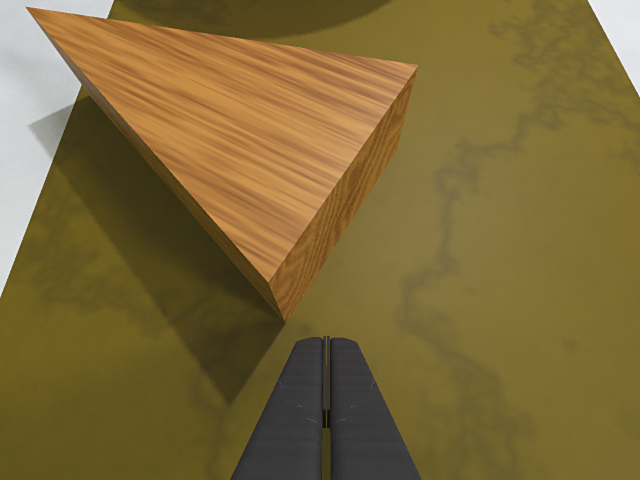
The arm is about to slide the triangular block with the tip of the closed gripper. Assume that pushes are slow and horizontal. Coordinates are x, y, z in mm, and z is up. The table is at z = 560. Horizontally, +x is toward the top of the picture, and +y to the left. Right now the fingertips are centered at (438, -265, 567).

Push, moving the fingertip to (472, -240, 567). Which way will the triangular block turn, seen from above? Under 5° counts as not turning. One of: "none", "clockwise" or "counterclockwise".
clockwise

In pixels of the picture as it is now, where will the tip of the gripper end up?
(245, 231)

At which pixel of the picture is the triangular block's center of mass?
(238, 142)

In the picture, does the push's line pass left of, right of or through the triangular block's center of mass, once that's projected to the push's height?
Left of it

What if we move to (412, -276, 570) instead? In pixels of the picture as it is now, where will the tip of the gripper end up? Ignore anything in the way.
(379, 458)
